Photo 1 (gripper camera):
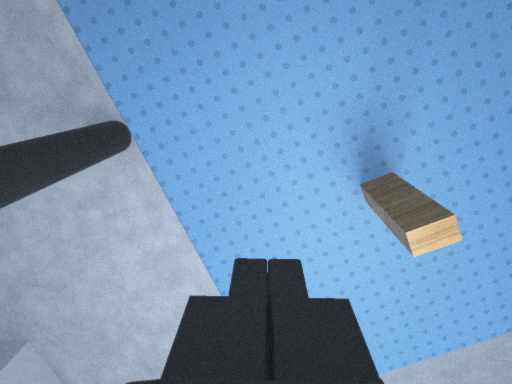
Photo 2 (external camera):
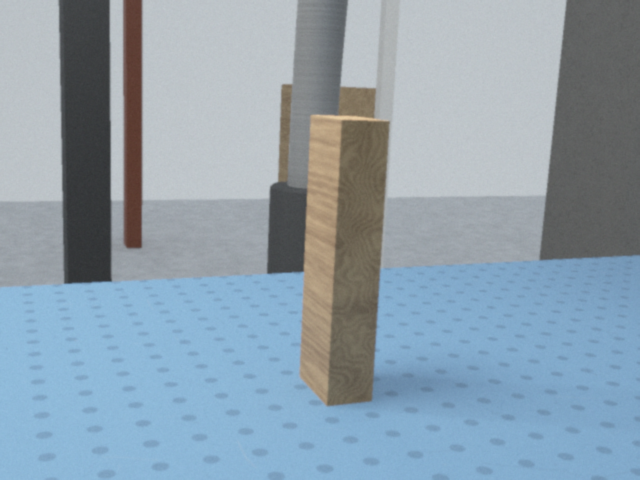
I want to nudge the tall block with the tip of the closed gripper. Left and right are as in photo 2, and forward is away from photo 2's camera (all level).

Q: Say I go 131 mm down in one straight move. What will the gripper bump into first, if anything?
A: Nothing
